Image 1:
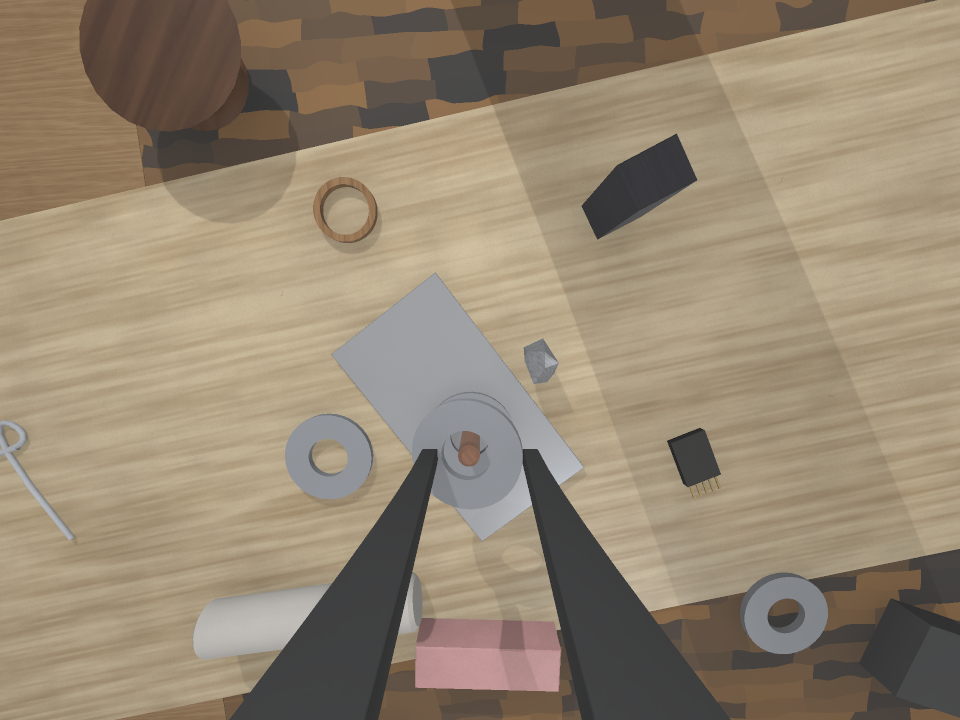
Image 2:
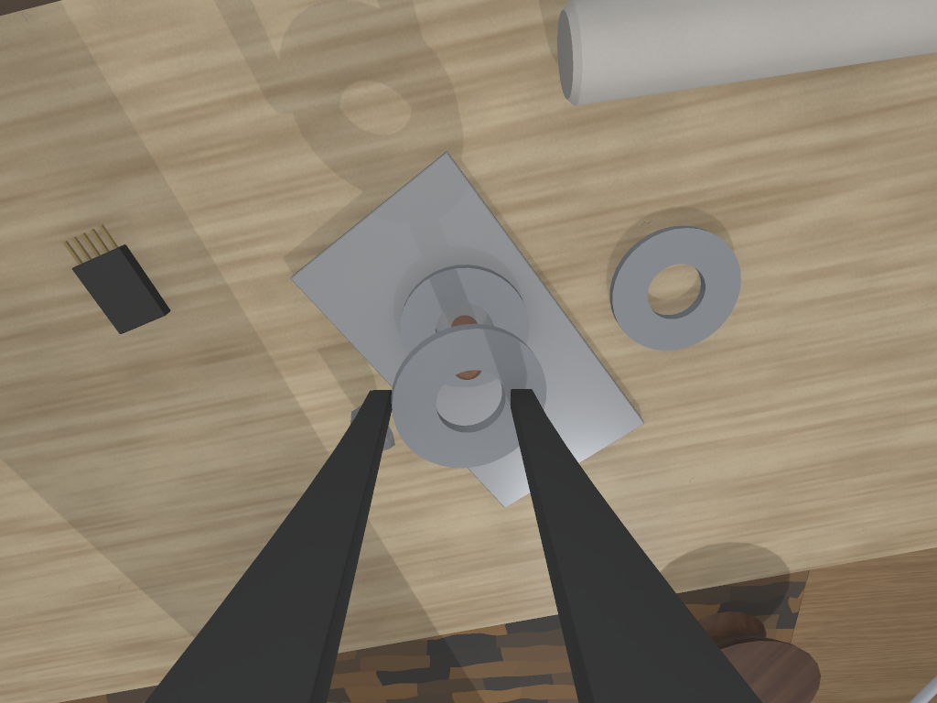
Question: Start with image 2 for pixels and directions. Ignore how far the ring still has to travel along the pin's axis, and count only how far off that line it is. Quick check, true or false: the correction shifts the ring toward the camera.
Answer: True

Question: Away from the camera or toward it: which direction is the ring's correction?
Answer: Toward the camera.

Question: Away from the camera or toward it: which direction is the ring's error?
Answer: Away from the camera.

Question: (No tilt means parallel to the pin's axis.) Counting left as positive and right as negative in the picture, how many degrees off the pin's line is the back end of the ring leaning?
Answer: -10°
